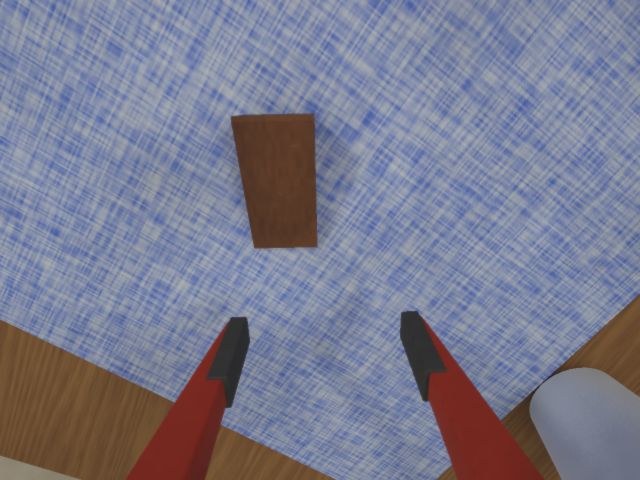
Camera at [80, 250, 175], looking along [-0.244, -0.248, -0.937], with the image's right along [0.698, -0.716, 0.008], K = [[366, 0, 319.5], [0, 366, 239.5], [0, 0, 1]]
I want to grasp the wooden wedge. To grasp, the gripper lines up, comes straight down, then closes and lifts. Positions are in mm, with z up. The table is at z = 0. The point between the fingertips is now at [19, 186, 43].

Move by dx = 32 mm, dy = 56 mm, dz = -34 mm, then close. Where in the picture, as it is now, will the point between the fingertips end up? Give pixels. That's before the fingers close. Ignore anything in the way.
[283, 166]

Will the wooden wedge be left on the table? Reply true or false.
false
